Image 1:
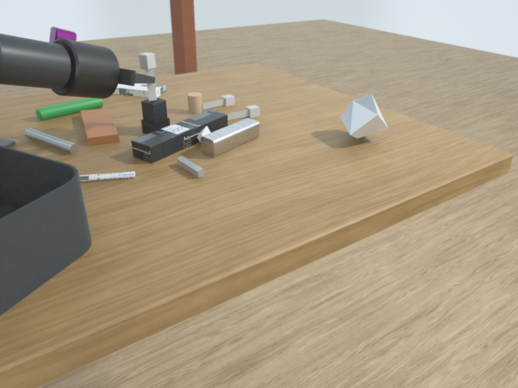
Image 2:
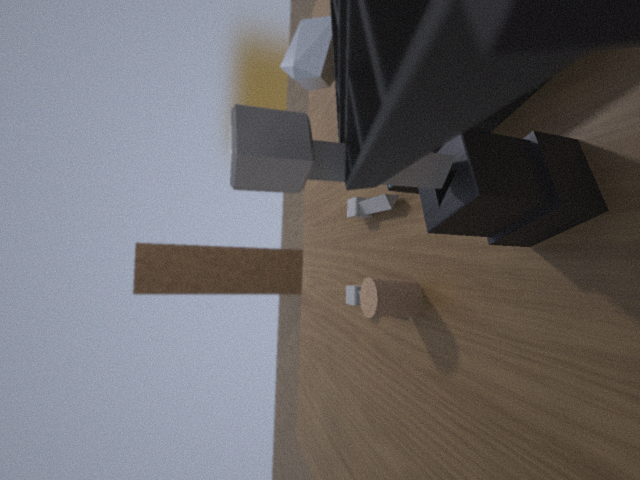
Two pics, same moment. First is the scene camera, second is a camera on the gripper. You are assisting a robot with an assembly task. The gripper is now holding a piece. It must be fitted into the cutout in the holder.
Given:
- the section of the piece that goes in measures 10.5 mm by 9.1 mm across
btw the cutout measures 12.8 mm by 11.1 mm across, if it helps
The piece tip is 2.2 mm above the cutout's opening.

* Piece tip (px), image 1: x=152, y=100
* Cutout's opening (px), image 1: x=153, y=100
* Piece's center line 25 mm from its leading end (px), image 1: x=150, y=81
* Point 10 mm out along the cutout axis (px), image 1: x=152, y=93
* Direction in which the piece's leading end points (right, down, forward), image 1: [0.01, 0.88, 0.47]
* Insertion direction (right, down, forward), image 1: [-0.02, 0.87, 0.49]
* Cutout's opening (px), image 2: x=442, y=183
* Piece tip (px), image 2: x=443, y=168
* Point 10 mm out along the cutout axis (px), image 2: x=413, y=180
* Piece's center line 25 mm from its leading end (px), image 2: x=365, y=160
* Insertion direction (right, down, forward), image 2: [0.95, 0.04, 0.31]
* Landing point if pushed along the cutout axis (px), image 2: x=449, y=168
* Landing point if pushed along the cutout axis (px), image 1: x=152, y=101
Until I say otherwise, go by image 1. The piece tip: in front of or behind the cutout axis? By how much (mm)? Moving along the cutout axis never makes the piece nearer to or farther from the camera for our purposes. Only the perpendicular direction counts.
In front, 5 mm
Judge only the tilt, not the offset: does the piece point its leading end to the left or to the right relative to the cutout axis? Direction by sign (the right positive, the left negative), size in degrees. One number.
1
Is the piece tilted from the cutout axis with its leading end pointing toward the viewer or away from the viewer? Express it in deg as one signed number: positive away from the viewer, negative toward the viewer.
-2
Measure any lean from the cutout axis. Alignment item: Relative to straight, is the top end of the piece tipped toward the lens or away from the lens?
The top end is tipped 2° away from the lens.
